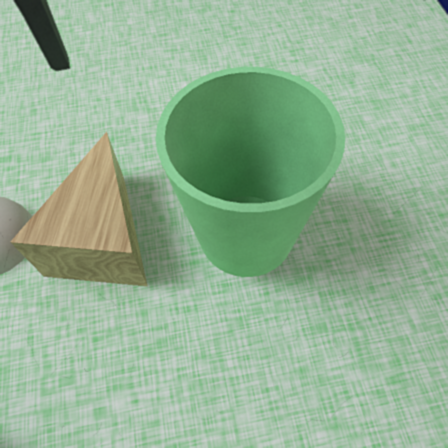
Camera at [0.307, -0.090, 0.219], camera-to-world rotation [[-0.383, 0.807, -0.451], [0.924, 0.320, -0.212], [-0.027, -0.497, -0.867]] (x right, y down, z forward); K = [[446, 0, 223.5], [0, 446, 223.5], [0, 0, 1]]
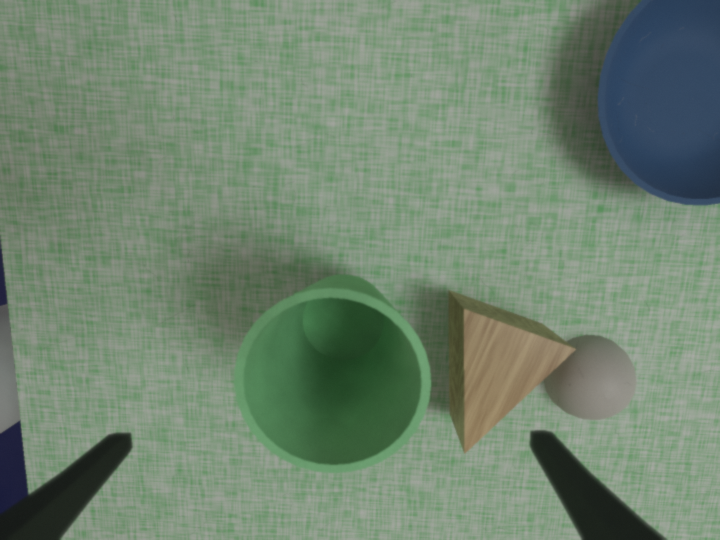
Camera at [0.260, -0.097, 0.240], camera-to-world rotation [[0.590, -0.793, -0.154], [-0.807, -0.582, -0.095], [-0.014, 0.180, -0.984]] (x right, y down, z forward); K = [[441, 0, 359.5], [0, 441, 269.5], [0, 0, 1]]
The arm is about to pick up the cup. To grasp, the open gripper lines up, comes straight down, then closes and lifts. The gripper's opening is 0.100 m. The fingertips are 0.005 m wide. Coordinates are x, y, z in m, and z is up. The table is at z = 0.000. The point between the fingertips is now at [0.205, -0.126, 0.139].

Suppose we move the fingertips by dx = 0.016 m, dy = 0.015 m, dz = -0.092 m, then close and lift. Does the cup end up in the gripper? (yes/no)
no

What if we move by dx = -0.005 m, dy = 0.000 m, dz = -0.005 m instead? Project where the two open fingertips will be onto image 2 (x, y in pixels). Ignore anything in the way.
[133, 441] and [511, 439]
